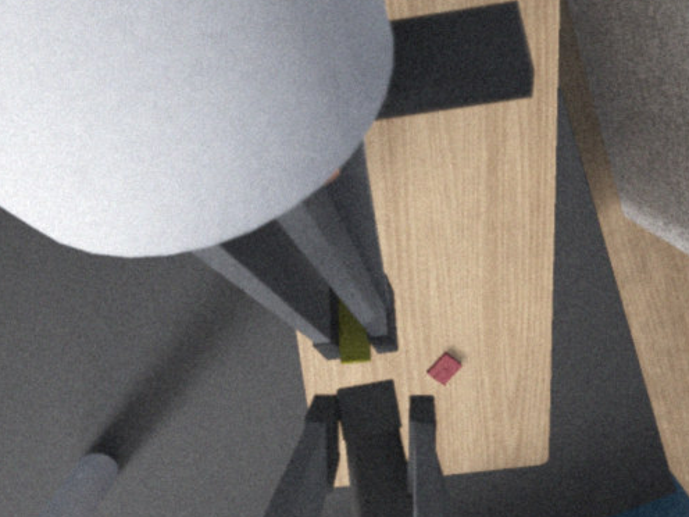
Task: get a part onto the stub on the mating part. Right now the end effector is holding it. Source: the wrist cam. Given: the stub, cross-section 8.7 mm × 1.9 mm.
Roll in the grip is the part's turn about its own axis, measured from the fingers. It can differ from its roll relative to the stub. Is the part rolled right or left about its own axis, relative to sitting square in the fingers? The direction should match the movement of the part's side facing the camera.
right
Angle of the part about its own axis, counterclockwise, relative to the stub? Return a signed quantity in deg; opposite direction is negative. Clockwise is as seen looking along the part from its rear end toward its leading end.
-11
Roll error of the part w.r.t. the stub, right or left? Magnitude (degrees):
right, 11°
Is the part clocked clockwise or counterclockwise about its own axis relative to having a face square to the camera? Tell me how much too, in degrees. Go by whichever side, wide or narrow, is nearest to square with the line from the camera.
clockwise, 6°
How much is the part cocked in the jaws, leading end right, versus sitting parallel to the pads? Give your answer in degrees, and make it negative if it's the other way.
-12
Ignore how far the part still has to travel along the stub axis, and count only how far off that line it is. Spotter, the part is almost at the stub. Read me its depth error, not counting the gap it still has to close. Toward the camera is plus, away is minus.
+3.5 mm
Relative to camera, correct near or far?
Far
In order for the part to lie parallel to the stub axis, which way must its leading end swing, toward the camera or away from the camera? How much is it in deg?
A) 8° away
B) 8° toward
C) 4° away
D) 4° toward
A
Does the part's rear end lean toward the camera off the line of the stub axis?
no
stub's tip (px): (356, 362)
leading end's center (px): (364, 385)
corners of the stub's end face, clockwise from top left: (340, 362), (370, 359), (371, 361), (341, 364)
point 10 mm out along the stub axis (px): (357, 396)
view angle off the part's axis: 82°
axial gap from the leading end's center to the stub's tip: 8.1 mm
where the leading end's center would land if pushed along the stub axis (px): (363, 357)
